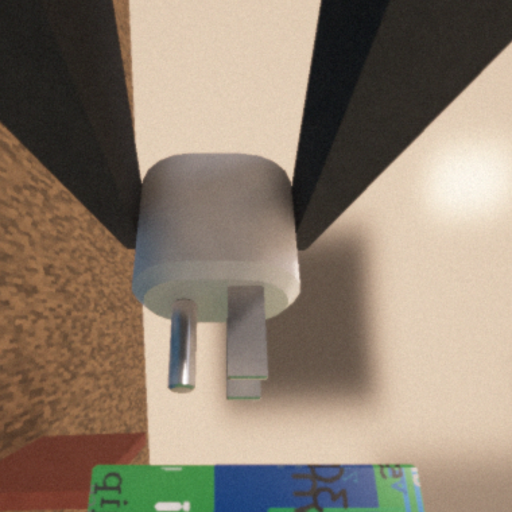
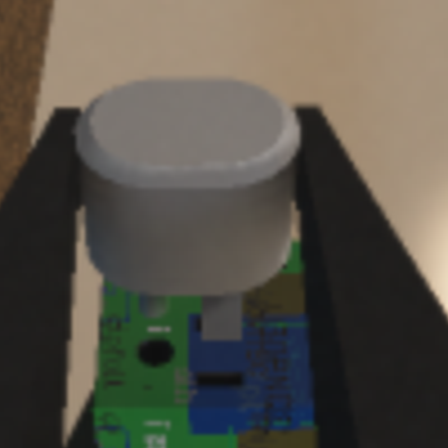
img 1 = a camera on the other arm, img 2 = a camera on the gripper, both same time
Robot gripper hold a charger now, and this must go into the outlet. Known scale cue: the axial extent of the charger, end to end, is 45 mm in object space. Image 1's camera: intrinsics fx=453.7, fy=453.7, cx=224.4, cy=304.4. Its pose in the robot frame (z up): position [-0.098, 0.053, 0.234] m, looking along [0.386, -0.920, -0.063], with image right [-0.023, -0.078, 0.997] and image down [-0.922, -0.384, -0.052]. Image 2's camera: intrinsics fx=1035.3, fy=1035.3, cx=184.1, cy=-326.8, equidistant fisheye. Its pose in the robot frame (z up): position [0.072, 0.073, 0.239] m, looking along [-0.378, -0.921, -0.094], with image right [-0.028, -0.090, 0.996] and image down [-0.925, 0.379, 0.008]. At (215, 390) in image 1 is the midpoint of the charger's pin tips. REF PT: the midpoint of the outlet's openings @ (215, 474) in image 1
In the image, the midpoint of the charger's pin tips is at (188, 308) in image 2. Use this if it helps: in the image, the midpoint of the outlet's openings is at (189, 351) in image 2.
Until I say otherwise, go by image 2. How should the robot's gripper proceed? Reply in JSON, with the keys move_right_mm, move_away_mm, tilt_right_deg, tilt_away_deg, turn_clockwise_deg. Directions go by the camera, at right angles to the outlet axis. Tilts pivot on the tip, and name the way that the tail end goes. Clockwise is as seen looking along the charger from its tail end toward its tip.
{"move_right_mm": 0.0, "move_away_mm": 0.0, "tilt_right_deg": 0, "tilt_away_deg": 0, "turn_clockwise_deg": 0}
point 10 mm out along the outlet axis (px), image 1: (215, 411)
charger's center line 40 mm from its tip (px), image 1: (216, 203)
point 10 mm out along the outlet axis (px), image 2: (188, 320)
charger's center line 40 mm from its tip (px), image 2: (187, 146)
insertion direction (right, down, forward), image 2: [0.01, 0.95, 0.32]
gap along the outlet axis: 13.5 mm
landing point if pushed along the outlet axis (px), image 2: (189, 351)
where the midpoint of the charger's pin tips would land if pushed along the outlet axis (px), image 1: (215, 474)
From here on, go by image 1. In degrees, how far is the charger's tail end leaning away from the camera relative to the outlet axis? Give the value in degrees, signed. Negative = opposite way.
0
